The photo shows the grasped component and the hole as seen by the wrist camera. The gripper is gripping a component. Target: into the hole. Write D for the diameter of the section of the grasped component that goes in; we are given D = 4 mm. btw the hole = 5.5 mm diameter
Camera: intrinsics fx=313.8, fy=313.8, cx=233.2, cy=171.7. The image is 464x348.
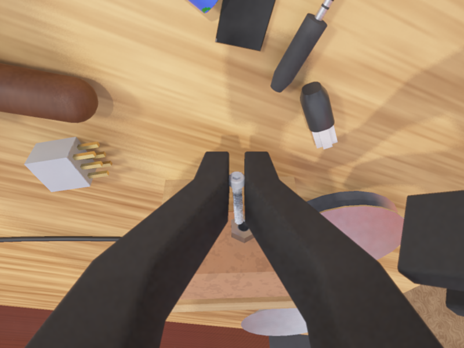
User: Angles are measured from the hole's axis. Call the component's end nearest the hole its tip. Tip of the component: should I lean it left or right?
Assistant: Left.

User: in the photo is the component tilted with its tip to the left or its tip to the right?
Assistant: right

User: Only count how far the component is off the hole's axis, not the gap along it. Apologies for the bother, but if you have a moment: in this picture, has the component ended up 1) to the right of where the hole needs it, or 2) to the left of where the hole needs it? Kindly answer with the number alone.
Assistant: 2

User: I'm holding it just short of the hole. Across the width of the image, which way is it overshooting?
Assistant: To the left.

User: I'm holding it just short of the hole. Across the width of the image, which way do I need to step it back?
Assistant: To the right.

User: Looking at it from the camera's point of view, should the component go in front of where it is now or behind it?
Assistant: behind

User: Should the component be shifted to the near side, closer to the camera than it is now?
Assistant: No
